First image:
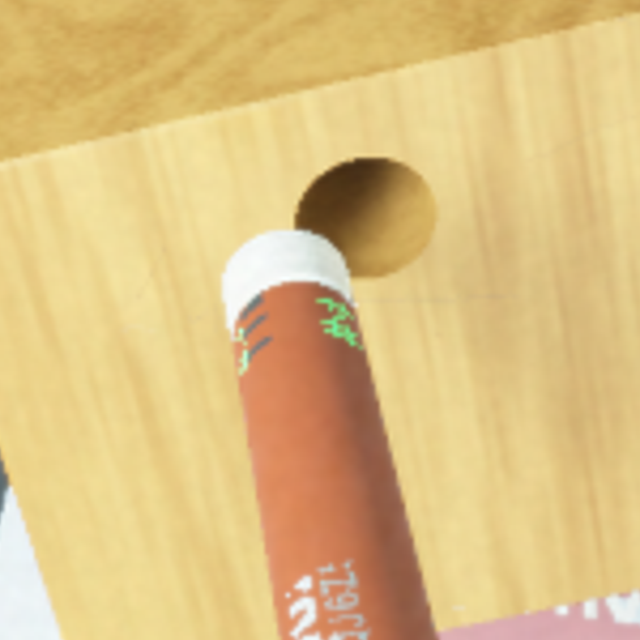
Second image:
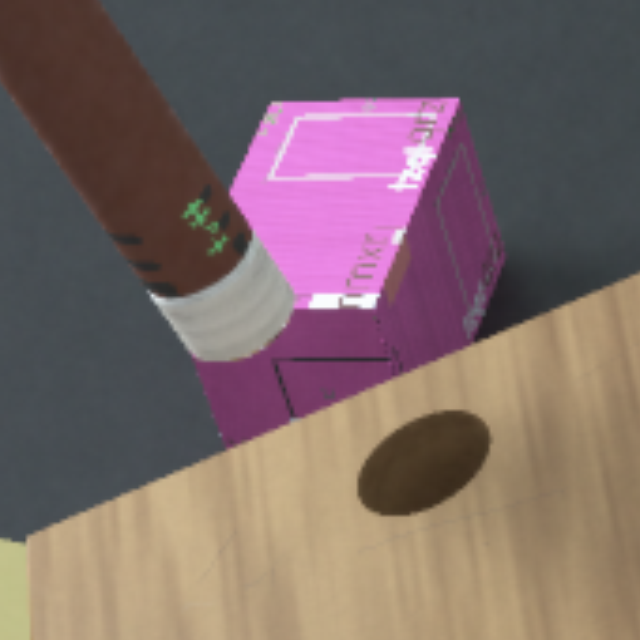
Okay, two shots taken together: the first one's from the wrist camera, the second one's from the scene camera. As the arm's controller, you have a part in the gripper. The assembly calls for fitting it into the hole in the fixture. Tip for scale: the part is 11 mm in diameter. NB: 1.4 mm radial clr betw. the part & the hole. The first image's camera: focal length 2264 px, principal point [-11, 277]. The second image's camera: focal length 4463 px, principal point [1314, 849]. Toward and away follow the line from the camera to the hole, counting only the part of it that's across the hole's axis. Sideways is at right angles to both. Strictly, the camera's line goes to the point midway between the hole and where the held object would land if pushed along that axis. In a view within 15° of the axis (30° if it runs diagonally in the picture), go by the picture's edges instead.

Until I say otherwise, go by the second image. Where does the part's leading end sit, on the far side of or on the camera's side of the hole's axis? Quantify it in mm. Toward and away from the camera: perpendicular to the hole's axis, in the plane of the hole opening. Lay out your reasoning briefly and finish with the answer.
The second image: leading end at [246, 326], hole at [423, 462]
The first image: leading end at [284, 277], hole at [365, 219]
Let g be the gap along the axis, d the offset away from the second image's camera, and s the offset to the right in the second image
s ≈ -6.7 mm
In the second image it looks 18.9 mm out along the axis: 0.82 g + 0.58 d + 0.01 s = 18.9
In the first image it looks 2.9 mm out along the axis: 0.52 g - 0.84 d - 0.17 s = 2.9
Solving: g = 17.1 mm, d = 8.5 mm
Final answer: 8.5 mm to the far side
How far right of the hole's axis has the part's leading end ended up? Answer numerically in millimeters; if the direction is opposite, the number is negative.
-6.7
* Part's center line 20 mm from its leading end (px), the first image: [310, 408]
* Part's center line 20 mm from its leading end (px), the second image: [136, 167]
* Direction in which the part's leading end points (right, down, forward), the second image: [0.32, 0.62, 0.72]
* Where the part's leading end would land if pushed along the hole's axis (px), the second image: [333, 456]
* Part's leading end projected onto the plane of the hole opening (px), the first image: [263, 183]
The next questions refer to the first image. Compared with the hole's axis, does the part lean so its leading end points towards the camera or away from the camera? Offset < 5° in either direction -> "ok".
ok
